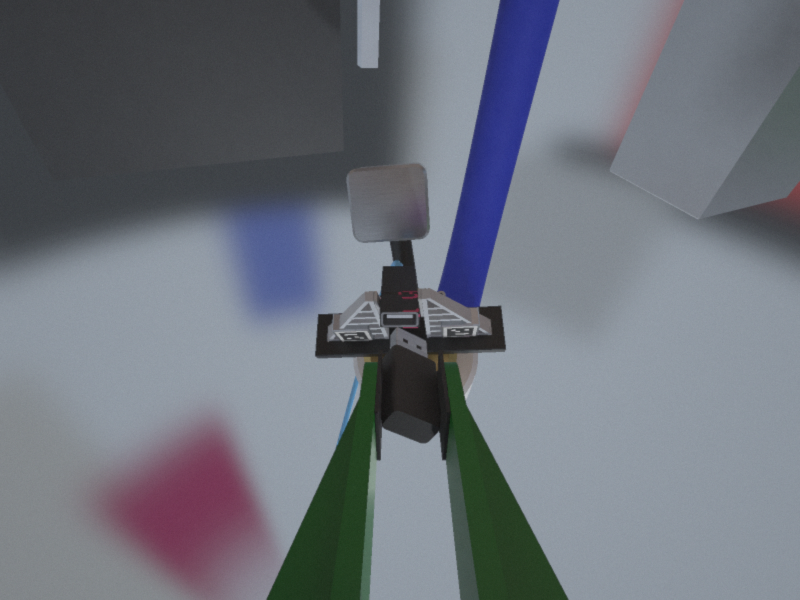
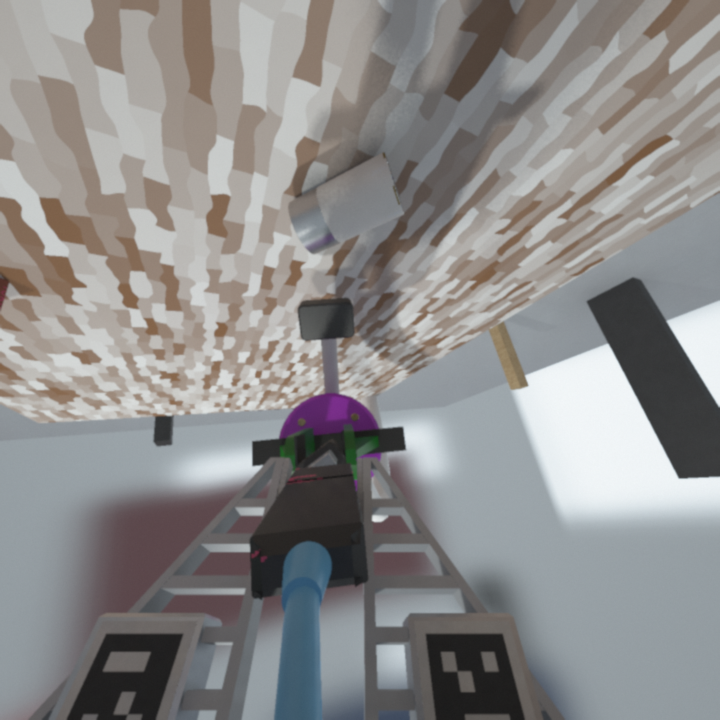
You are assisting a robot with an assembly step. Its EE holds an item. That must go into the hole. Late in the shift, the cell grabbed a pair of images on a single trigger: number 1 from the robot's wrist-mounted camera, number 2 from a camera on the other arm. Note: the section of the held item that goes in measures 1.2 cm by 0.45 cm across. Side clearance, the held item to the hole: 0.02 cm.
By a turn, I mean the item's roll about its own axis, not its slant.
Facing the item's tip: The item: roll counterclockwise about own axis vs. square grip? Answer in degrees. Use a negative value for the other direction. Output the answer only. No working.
31.1
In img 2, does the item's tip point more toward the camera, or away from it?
Toward
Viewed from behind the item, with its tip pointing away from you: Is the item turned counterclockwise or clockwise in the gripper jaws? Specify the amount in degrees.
31.1° clockwise
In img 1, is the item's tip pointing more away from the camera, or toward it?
Away
